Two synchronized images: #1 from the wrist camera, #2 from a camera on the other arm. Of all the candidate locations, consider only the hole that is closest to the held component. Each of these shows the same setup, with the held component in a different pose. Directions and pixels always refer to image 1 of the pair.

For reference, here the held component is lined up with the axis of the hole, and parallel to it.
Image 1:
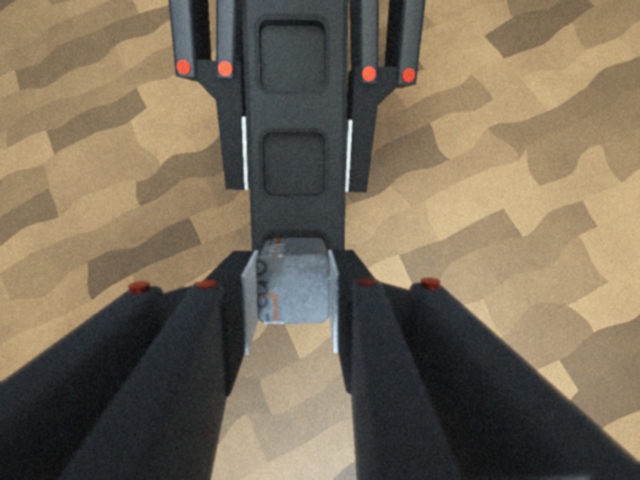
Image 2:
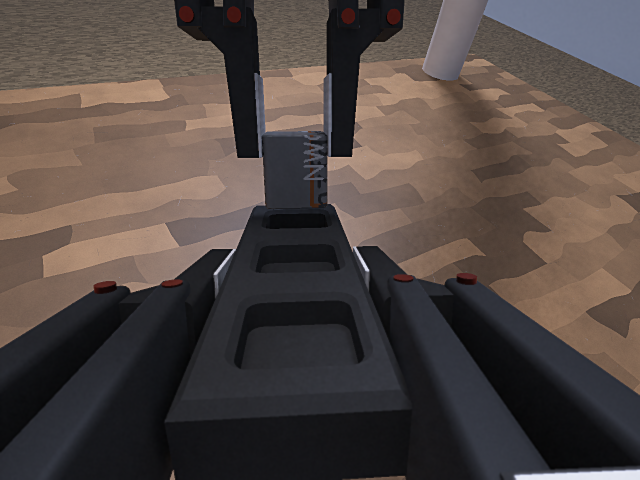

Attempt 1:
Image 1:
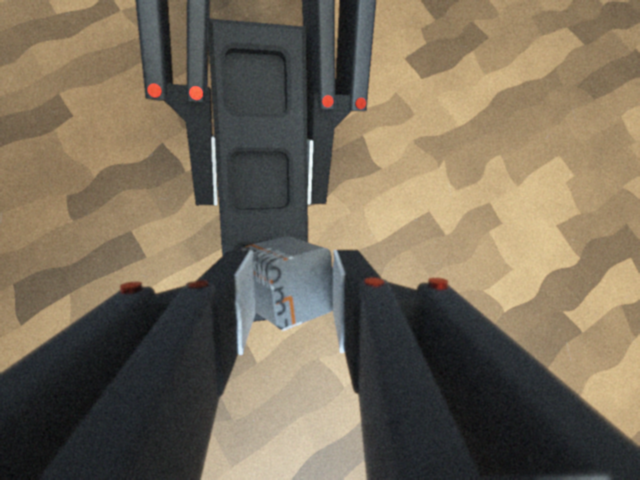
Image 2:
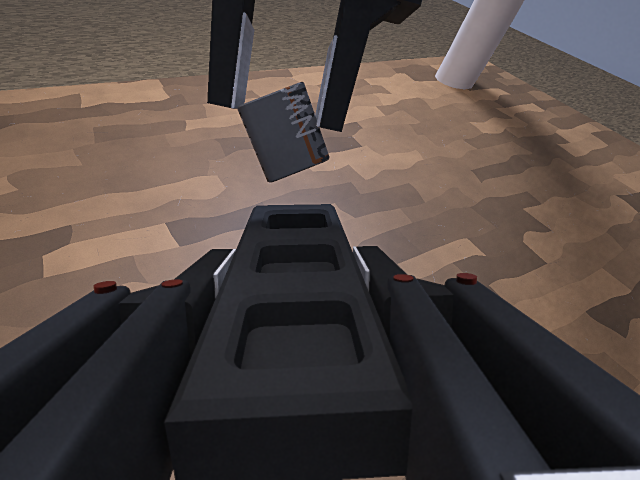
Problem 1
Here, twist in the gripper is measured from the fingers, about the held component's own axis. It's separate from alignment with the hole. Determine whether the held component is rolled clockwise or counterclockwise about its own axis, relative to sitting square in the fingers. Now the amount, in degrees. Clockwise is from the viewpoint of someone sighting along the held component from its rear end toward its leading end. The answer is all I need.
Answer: Counterclockwise, 6 deg
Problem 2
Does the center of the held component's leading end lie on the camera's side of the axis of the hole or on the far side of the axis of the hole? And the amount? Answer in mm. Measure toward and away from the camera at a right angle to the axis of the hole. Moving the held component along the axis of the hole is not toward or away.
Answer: Camera's side, 6 mm
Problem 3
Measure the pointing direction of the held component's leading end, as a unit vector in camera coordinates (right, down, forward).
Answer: [-0.56, -0.16, 0.81]

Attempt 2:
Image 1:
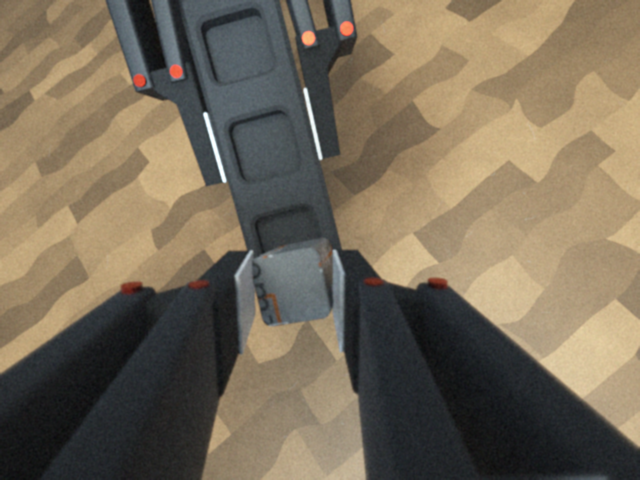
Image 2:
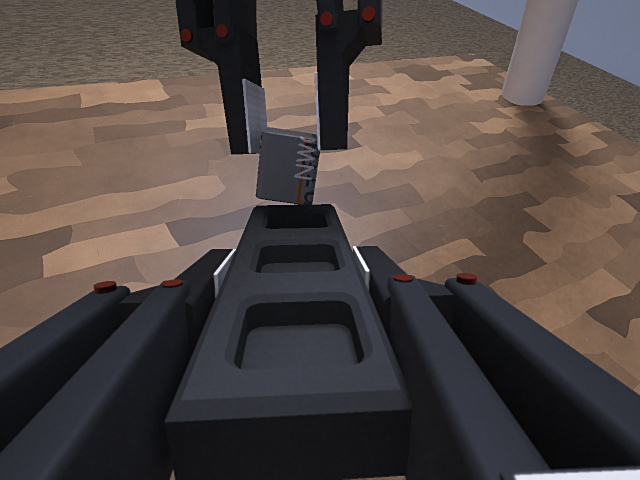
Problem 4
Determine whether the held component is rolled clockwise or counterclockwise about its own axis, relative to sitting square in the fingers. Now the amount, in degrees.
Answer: Counterclockwise, 12 deg
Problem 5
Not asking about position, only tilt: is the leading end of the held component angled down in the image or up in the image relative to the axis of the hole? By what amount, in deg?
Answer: Up, 1 deg
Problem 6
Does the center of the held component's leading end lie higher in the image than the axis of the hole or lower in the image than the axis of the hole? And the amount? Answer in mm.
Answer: Lower, 12 mm
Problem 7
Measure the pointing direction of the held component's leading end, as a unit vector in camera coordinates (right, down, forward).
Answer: [0.17, -0.13, 0.98]

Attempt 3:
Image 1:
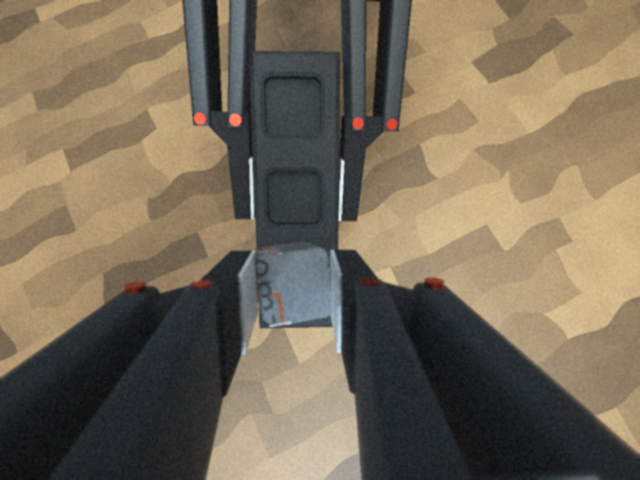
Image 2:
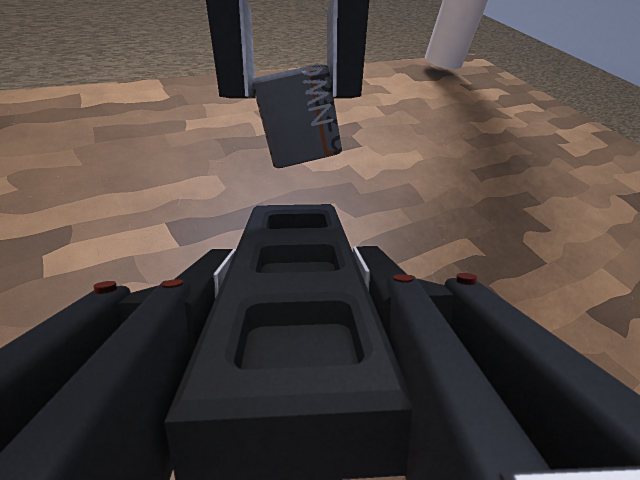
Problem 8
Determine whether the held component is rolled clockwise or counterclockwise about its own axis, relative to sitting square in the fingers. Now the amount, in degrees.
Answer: Counterclockwise, 6 deg
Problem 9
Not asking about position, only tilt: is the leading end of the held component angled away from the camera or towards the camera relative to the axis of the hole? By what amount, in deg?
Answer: Away, 9 deg
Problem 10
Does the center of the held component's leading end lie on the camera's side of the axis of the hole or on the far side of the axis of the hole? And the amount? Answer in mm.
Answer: Camera's side, 13 mm
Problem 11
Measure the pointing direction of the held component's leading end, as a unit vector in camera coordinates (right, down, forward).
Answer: [-0.24, -0.07, 0.97]

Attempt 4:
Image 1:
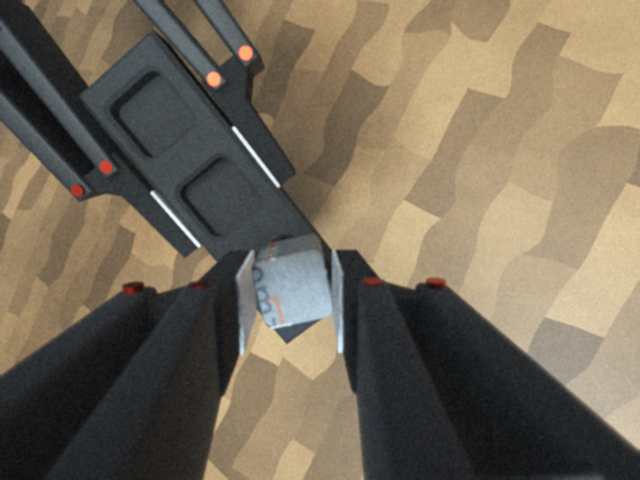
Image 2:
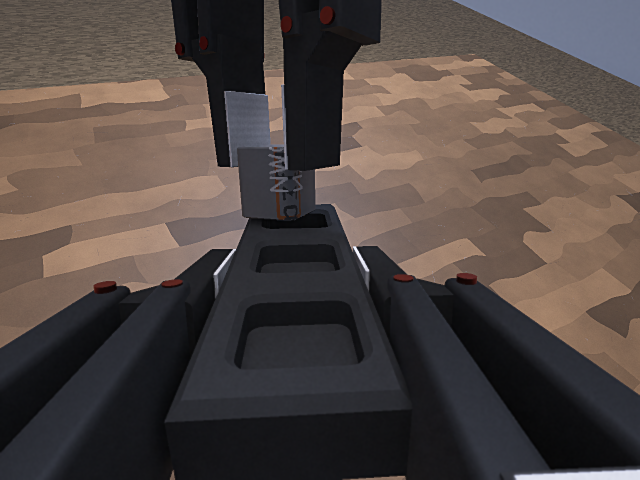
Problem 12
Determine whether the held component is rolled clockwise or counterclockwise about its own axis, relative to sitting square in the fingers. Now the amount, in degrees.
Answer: Counterclockwise, 12 deg
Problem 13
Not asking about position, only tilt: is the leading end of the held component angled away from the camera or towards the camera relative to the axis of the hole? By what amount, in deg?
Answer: Towards, 1 deg
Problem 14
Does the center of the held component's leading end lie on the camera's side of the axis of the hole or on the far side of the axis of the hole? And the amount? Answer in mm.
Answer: Camera's side, 6 mm
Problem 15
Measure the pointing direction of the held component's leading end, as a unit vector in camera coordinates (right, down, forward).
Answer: [-0.04, -0.21, 0.98]

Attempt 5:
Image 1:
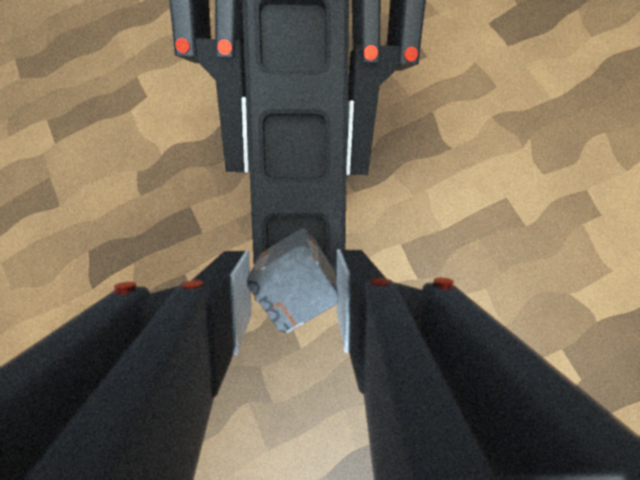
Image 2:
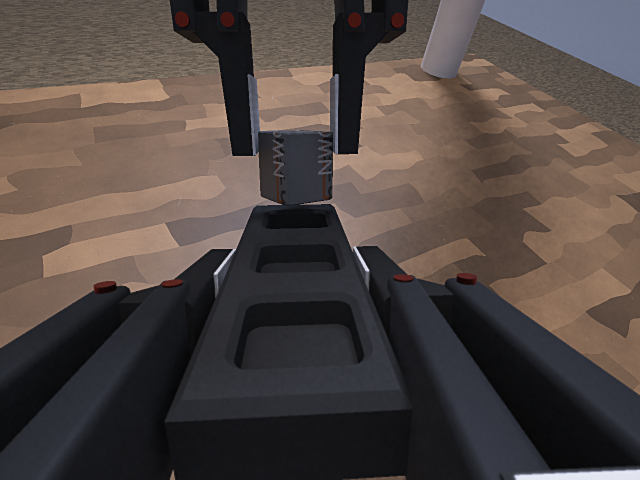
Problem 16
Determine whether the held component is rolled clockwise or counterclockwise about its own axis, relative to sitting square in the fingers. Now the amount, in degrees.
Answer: Counterclockwise, 32 deg
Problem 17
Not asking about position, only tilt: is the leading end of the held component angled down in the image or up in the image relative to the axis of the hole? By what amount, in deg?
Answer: Up, 1 deg
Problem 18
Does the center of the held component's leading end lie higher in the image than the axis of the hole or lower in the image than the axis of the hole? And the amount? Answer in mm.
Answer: Lower, 7 mm
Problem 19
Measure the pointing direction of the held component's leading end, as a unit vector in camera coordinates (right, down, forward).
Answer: [-0.02, -0.24, 0.97]
